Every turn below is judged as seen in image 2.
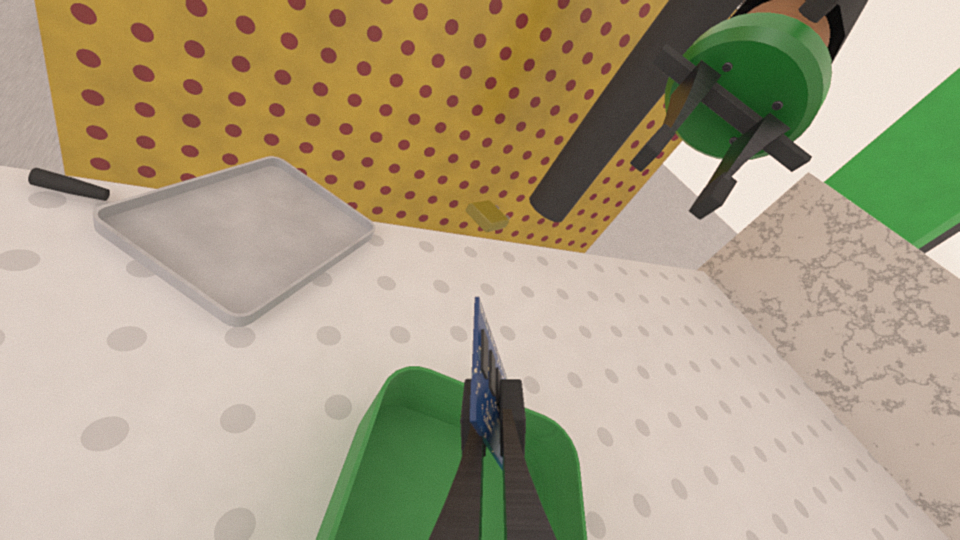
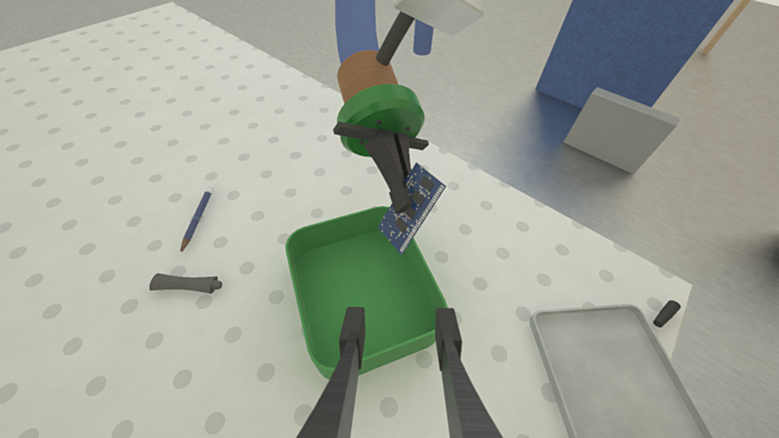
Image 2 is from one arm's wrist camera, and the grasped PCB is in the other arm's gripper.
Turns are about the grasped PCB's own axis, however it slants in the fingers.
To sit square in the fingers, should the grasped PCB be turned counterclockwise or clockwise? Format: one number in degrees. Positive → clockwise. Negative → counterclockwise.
-10
